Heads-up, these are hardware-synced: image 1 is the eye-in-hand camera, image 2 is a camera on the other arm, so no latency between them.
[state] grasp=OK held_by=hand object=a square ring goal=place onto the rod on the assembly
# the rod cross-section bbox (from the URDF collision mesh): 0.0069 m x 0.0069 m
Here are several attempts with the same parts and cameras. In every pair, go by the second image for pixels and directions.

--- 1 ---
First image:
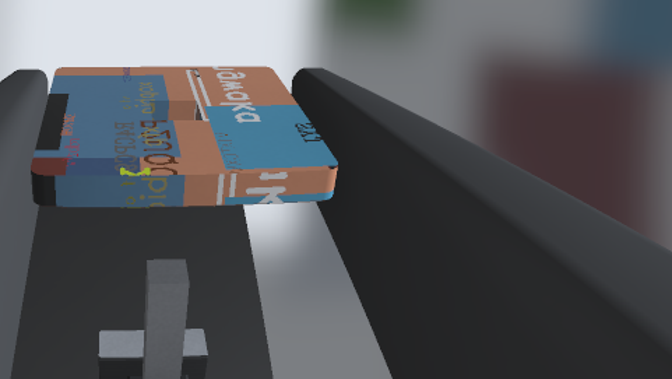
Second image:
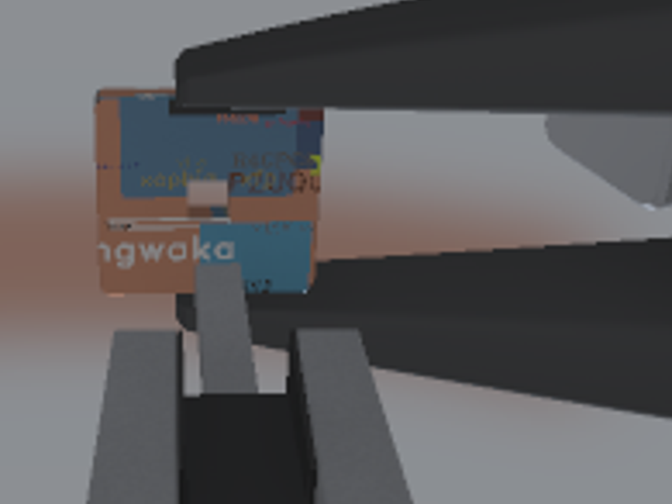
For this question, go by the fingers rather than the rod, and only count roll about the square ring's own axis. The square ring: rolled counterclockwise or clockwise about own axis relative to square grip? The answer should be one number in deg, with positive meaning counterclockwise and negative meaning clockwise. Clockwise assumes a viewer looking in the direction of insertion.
0

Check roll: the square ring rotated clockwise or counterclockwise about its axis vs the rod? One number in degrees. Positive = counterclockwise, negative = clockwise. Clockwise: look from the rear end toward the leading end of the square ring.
0

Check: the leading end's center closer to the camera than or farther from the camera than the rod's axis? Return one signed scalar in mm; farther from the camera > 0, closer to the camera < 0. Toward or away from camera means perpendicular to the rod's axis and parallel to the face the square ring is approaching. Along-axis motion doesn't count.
0

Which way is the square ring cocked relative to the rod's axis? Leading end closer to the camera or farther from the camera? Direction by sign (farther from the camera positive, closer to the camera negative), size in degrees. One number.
0

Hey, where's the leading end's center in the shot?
(208, 200)

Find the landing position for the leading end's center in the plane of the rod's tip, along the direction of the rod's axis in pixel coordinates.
(217, 282)

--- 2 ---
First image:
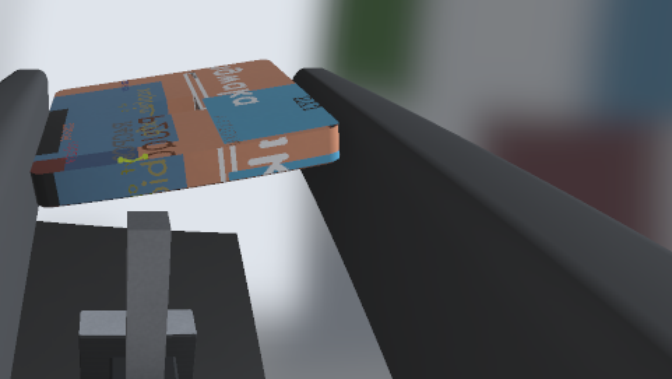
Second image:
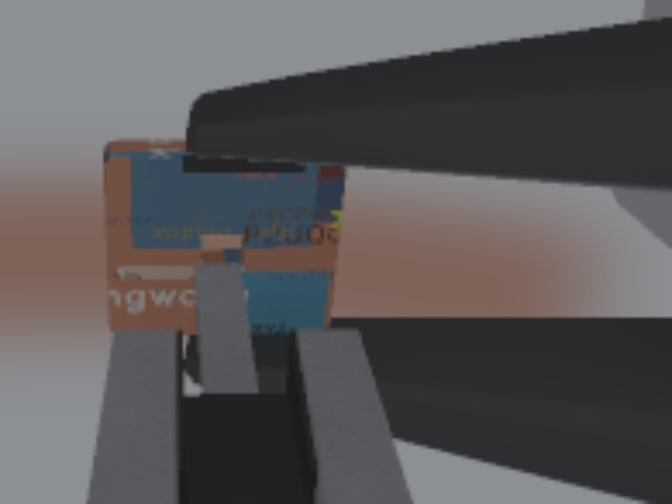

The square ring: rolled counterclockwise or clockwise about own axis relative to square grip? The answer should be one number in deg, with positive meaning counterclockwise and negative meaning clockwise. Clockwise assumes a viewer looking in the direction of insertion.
0

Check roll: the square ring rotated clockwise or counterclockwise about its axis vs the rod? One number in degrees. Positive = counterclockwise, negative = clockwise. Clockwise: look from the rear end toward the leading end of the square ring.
0

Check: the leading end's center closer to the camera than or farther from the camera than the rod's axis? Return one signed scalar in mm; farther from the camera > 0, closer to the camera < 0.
+4

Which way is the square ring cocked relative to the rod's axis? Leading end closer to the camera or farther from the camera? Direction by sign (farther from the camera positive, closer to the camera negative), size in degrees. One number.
+9

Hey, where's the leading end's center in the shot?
(222, 251)

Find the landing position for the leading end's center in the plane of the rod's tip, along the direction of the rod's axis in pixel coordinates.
(228, 303)

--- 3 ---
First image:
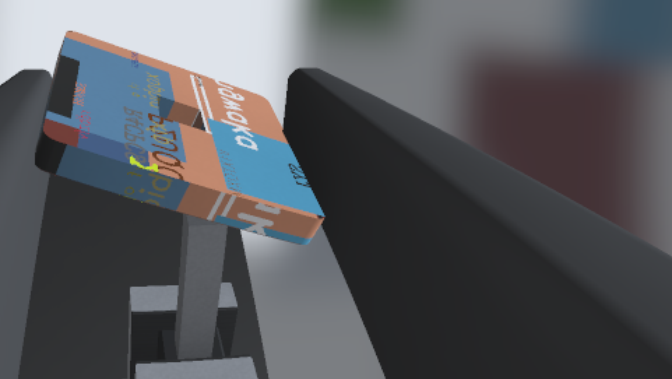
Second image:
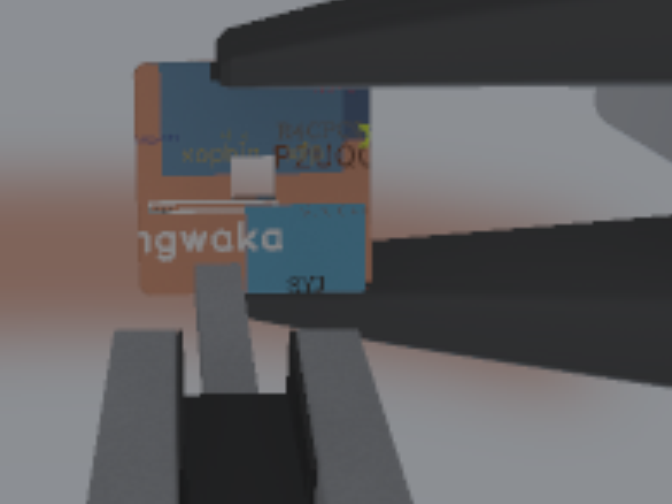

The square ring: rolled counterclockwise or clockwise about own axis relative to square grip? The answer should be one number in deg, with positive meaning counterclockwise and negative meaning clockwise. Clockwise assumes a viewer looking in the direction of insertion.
0

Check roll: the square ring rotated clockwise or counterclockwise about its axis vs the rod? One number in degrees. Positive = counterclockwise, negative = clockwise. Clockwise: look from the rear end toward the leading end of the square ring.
-1

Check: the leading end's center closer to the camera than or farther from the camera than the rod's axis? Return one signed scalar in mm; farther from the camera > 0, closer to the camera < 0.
-7

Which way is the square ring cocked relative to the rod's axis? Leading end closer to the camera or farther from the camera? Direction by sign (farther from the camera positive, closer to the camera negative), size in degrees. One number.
-20

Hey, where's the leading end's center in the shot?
(253, 178)

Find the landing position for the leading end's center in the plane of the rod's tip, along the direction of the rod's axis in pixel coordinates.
(264, 236)

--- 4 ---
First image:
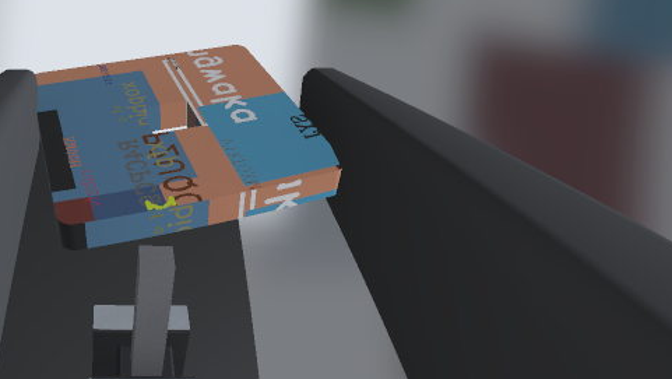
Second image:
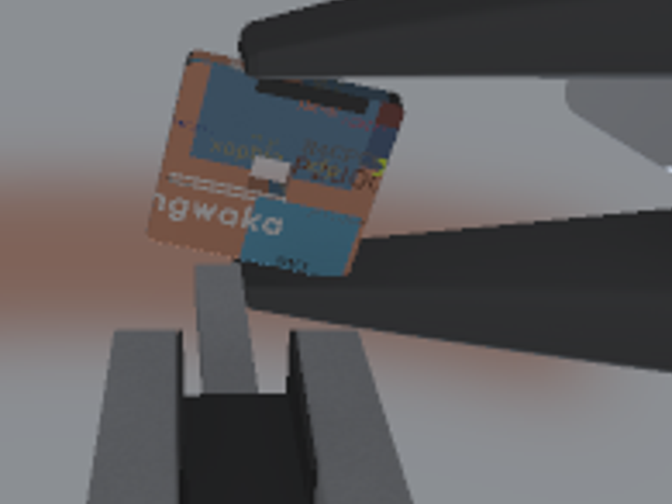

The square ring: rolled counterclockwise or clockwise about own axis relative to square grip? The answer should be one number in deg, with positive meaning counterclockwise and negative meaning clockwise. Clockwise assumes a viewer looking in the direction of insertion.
+12

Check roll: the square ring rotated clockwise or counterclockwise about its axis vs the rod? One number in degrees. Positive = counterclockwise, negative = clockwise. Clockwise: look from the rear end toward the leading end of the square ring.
+12

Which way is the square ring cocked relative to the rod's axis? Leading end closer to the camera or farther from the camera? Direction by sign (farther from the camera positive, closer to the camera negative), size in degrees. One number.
+4

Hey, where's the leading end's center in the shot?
(270, 176)

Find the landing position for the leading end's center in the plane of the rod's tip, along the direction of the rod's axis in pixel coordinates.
(292, 277)

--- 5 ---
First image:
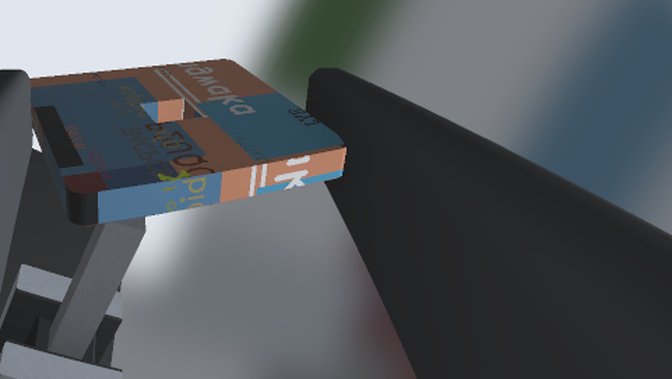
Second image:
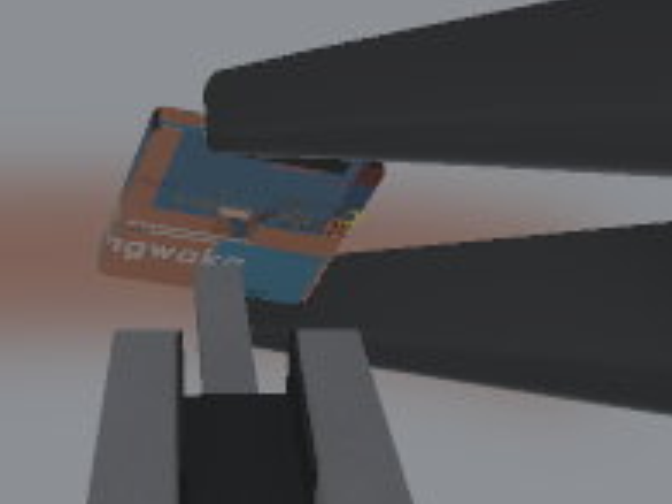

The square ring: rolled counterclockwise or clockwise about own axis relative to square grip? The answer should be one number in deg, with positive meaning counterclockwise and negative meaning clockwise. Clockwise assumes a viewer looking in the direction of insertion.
+16

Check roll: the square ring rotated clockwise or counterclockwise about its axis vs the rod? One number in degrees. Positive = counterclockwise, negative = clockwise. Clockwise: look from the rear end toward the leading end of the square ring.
+16

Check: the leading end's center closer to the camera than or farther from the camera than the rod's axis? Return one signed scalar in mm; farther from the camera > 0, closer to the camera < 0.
+1

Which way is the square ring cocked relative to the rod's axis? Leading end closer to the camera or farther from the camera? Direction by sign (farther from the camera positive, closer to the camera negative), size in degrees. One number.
+20

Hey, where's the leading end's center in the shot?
(236, 224)

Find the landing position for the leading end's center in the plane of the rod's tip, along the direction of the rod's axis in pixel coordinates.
(244, 283)
